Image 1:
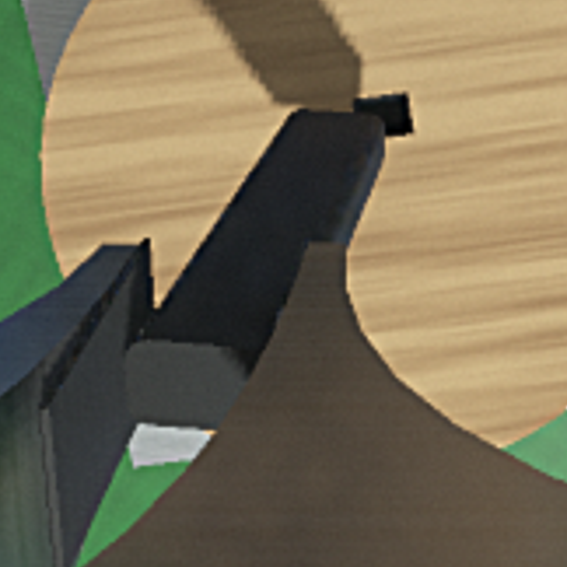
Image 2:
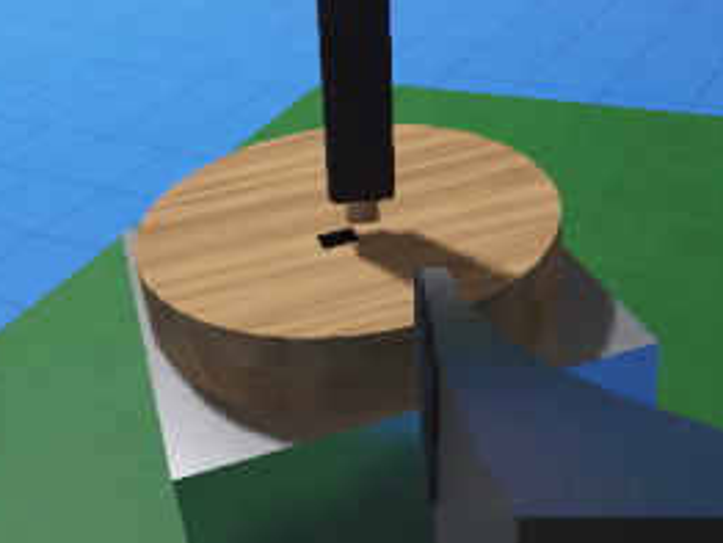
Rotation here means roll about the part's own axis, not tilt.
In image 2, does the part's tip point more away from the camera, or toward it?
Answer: Away

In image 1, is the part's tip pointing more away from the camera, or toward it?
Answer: Away
